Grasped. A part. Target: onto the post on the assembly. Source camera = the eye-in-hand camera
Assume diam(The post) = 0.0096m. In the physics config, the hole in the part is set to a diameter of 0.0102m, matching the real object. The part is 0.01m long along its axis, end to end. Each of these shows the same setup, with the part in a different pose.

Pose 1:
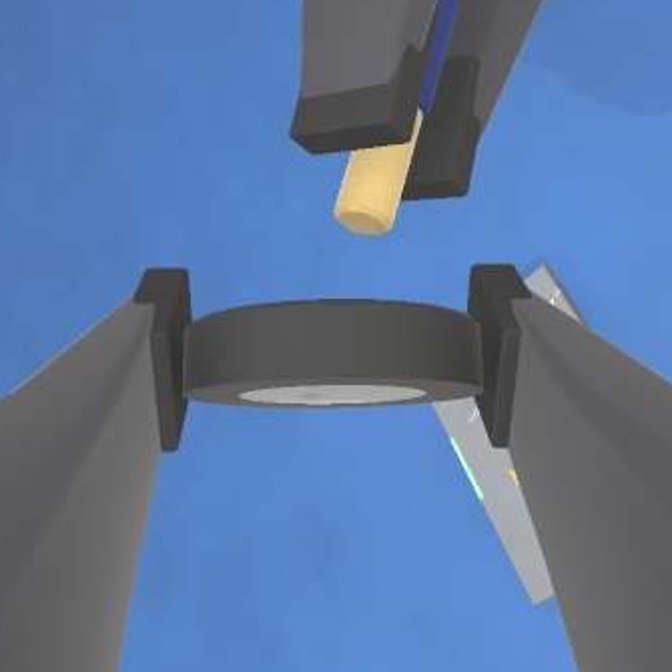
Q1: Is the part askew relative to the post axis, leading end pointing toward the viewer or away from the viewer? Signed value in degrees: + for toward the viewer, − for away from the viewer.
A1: +6
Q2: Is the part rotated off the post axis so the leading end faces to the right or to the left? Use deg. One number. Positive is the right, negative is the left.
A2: -17
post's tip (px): [361, 223]
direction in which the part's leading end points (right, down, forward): [-0.01, -0.98, 0.21]

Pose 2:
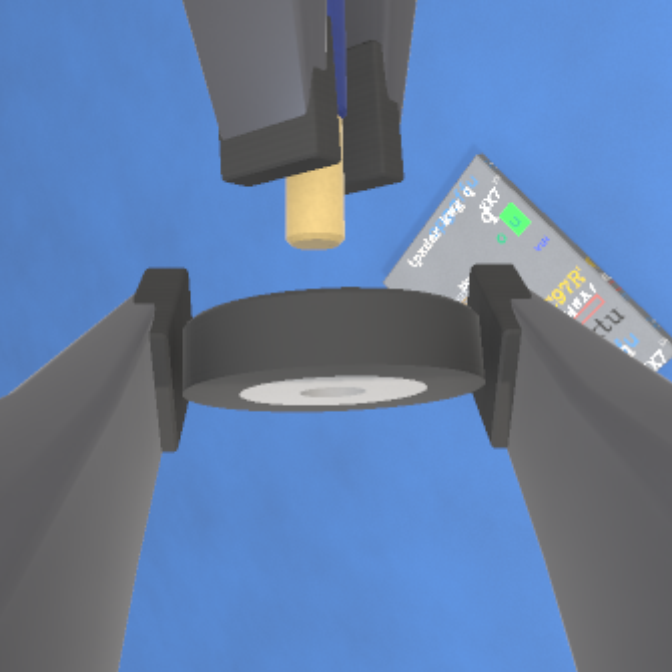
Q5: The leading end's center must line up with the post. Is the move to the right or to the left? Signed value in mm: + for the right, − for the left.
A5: -2
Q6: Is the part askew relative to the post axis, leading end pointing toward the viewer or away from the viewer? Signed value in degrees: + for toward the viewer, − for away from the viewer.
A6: -6
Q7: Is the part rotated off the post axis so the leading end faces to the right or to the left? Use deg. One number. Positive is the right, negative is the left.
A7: -1
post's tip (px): [315, 244]
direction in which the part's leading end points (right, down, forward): [-0.03, -0.97, 0.26]

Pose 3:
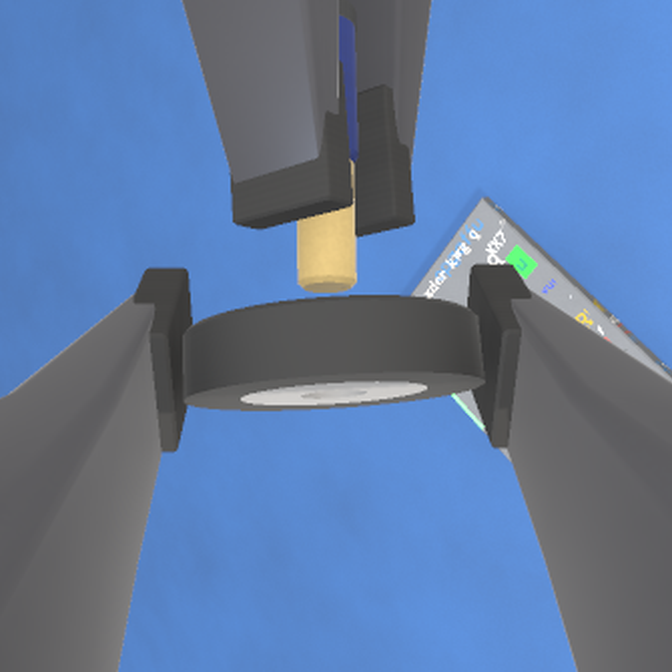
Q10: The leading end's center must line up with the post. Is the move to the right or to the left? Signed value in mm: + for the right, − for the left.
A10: 0
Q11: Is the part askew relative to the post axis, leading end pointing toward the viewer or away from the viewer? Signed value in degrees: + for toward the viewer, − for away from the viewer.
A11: -1
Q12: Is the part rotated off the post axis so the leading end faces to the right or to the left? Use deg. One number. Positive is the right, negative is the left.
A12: -3
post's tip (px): [327, 287]
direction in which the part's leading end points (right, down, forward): [-0.06, -0.97, 0.22]

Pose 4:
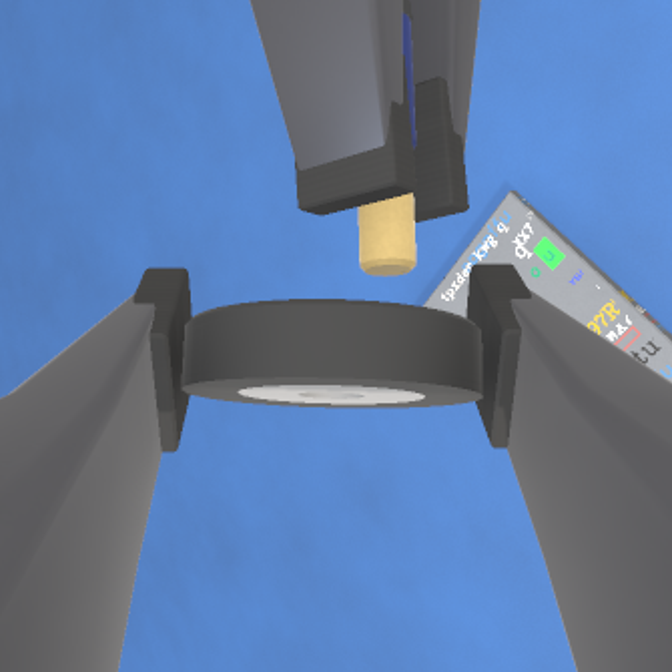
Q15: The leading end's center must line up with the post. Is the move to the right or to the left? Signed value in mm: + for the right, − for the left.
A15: +9
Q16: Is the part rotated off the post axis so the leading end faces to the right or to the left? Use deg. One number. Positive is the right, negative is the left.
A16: +2
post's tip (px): [388, 270]
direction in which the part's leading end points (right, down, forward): [0.03, -0.98, 0.21]
